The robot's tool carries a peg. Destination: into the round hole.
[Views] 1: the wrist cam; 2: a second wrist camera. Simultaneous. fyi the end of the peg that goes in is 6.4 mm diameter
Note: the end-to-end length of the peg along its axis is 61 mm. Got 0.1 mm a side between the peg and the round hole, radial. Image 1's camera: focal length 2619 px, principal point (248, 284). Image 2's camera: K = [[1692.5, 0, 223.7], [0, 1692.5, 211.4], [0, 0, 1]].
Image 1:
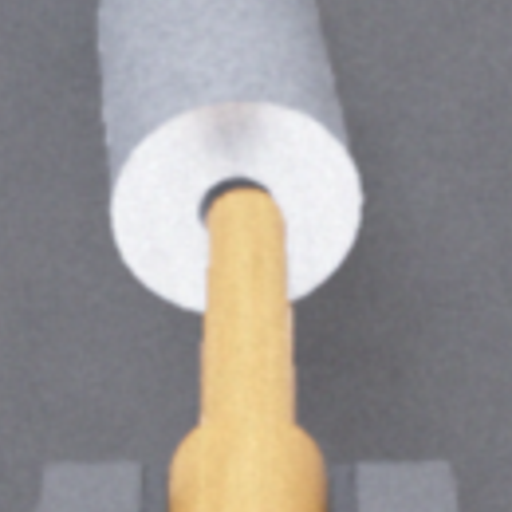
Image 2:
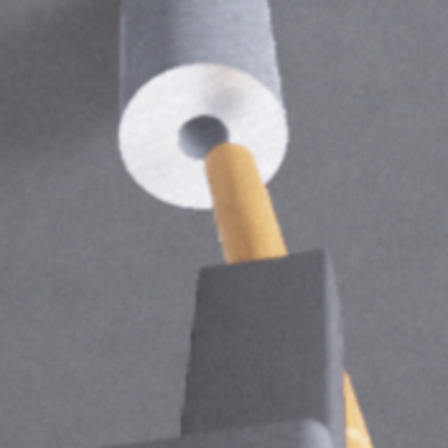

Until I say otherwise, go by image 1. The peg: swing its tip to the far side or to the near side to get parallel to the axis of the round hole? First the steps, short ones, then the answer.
If it were straight, the peg would be seen about 32° from end-on
It's seen about 27° from end-on
Its rear end leans 32 - 27 = 5° to the near side, so its tip points to the far side
Final answer: Near side
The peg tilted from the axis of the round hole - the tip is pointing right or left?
Right
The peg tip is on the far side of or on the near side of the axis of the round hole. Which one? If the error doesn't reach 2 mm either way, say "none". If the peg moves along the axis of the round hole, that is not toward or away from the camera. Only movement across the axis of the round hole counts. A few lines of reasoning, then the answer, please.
Image 1: tip at (247, 221), round hole at (236, 210)
Image 2: tip at (229, 163), round hole at (203, 138)
Let g be the gap along the axis, d the offset away from image 1's camera, and s the offset to the right in image 1
s ≈ 0.7 mm
In image 1 it looks 1.0 mm out along the axis: 0.53 g + 0.85 d = 1.0
In image 2 it looks 2.9 mm across the axis (right is positive): -0.96 d + 0.27 s = 2.9
Solving: g = 6.4 mm, d = -2.8 mm
Final answer: Near side
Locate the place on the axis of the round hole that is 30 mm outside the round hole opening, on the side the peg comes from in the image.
(271, 425)
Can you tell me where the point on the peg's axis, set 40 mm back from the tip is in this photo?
(248, 491)
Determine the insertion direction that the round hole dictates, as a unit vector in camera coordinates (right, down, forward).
[-0.09, -0.55, 0.83]
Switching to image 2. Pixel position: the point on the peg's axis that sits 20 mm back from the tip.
(252, 244)
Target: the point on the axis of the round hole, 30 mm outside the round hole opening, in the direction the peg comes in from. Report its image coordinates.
(213, 283)
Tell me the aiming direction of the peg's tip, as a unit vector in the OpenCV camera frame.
[-0.12, -0.47, 0.88]
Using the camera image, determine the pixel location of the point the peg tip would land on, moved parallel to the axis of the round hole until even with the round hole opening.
(226, 135)
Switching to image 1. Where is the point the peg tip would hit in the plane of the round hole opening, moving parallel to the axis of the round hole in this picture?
(240, 180)
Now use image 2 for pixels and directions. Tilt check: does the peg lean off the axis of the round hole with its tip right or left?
Left
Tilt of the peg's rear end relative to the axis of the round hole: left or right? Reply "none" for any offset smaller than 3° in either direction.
Right
